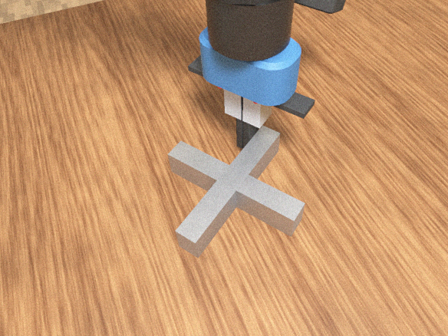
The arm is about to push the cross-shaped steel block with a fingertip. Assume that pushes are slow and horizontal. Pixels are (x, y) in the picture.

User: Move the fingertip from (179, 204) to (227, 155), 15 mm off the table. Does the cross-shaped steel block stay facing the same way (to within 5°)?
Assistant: No
